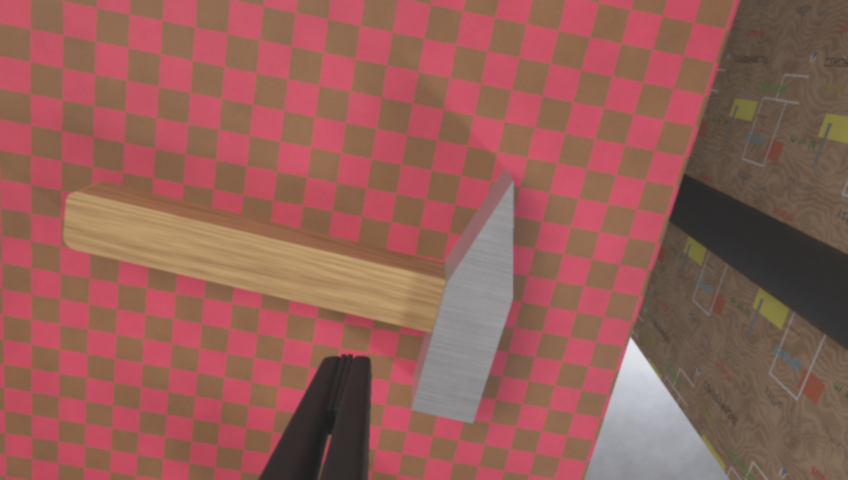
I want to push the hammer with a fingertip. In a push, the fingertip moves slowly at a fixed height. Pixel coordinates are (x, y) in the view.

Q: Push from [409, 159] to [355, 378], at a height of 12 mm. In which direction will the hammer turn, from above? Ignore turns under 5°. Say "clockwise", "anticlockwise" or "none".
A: anticlockwise
